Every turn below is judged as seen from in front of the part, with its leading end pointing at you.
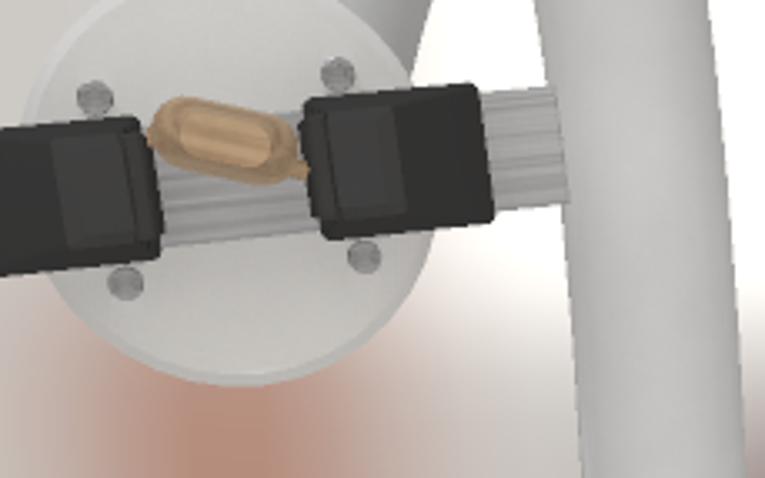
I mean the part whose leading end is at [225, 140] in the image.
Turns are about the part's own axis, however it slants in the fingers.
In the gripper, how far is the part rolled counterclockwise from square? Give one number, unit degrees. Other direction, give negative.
-18
